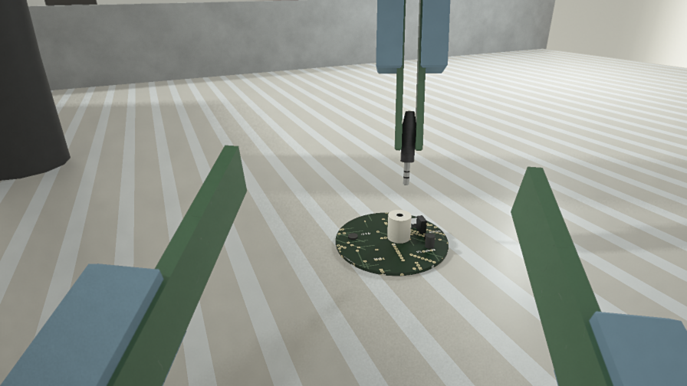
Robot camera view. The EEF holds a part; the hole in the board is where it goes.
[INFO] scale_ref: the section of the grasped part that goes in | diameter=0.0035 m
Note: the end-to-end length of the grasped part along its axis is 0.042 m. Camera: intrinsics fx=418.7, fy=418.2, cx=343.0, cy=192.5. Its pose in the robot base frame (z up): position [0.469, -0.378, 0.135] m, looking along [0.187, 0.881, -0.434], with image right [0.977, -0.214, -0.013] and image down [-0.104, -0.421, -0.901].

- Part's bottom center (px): (405, 184)
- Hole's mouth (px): (399, 215)
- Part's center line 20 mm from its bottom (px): (407, 150)
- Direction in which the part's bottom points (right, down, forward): [0.00, 0.95, 0.32]
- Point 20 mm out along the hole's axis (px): (401, 183)
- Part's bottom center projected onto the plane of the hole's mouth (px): (404, 211)
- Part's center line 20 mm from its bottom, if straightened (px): (407, 152)

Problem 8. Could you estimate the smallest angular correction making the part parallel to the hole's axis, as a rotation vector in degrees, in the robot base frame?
[7, -2, 0]

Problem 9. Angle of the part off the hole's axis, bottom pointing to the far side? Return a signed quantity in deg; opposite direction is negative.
-7

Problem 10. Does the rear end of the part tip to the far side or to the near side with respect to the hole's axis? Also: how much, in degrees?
7° to the far side

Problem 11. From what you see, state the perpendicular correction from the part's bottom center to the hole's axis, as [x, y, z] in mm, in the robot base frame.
[-4.3, -4.2, 0.0]

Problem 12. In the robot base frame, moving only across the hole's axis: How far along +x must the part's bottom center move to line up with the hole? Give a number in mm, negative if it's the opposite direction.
-4

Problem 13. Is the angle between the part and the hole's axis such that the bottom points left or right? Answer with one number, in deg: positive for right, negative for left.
0

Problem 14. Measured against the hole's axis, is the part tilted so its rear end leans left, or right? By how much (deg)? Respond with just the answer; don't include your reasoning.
0°

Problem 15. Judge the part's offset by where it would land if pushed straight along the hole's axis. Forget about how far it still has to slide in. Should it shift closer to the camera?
Yes
